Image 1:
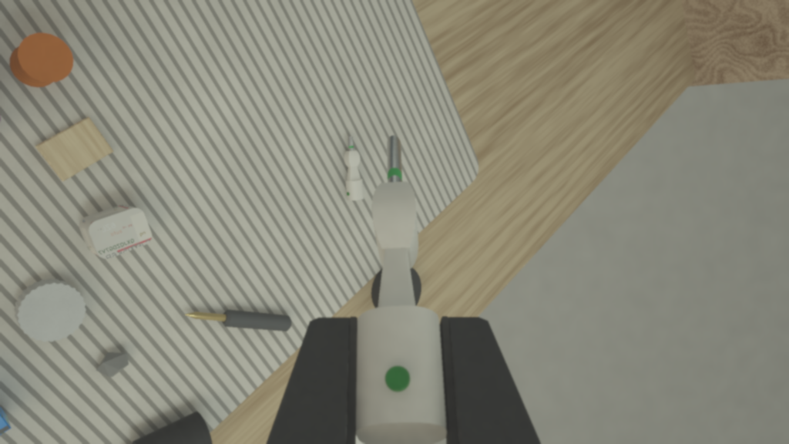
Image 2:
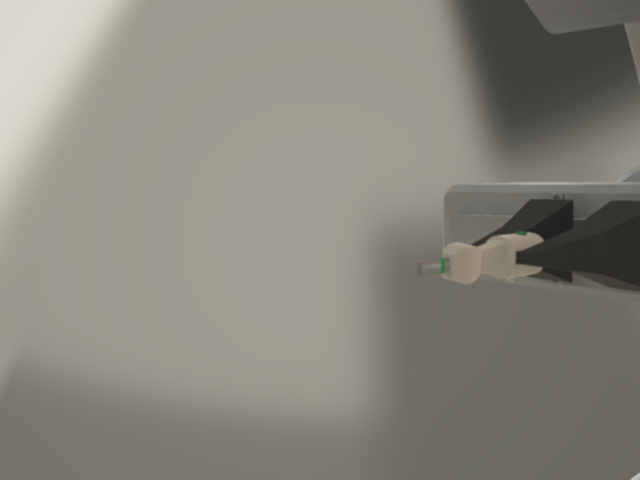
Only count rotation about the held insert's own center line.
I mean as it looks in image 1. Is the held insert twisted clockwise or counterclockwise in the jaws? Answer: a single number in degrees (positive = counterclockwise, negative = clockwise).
6
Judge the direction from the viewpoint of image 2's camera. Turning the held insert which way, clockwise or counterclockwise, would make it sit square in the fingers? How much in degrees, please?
6° counterclockwise
